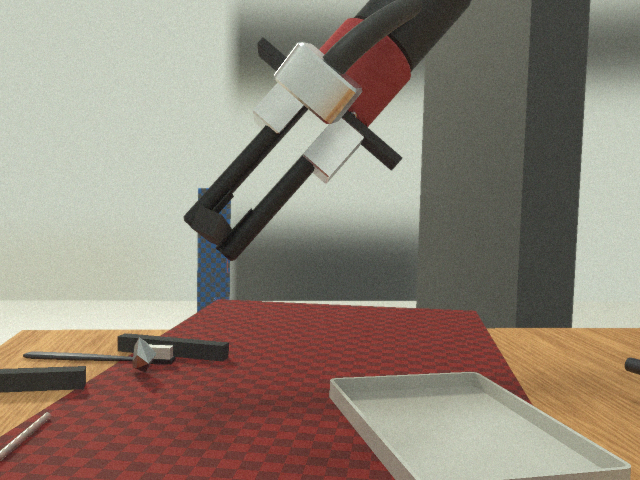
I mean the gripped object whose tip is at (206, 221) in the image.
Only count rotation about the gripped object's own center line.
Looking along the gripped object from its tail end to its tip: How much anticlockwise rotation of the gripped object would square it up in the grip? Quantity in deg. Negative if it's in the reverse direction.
18

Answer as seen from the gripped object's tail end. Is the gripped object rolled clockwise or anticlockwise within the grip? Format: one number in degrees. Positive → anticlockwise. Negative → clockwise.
-18
